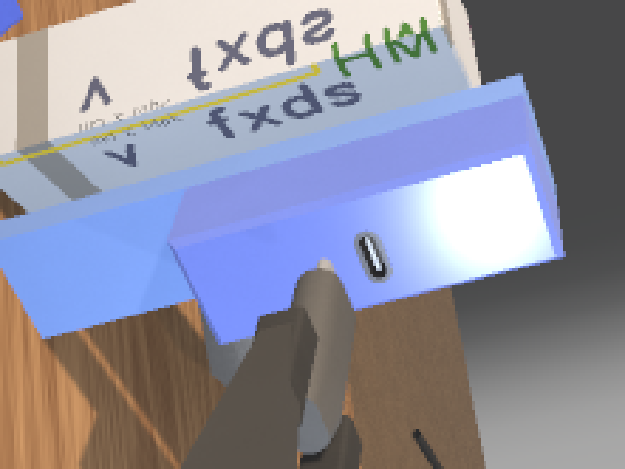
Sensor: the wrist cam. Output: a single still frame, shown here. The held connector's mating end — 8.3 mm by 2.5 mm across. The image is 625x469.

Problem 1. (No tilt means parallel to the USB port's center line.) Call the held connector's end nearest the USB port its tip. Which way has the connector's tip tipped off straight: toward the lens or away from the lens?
Away from the lens, by 2°.
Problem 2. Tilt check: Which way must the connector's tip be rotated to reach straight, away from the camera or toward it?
The tip must be rotated 2° toward the camera.
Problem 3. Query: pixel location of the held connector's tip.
[330, 279]
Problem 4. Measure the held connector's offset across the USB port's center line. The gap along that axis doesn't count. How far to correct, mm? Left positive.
-6.5 mm
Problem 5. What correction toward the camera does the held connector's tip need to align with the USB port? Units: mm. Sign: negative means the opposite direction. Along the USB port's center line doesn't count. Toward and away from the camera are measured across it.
1.0
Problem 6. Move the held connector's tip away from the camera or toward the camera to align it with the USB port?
Toward
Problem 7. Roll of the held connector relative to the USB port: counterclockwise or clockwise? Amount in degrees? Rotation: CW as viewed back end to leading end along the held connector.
Clockwise, 1°
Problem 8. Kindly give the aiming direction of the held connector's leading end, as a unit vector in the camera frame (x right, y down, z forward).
[0.03, -0.49, 0.87]
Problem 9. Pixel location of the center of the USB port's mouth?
[373, 257]
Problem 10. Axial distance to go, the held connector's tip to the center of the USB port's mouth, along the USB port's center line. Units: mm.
6.7 mm
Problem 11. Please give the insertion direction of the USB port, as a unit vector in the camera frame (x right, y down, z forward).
[0.01, -0.53, 0.85]
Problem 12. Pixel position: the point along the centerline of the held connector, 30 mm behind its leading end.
[310, 387]
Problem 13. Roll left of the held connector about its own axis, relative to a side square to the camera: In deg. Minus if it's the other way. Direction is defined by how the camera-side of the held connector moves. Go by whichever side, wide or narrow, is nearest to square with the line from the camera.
28
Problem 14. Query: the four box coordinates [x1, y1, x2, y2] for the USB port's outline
[359, 235, 386, 277]
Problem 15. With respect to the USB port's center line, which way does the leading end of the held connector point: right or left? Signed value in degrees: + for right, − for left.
1
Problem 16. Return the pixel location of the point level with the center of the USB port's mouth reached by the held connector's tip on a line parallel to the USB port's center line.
[333, 257]
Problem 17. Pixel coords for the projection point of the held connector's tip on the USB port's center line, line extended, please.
[370, 278]
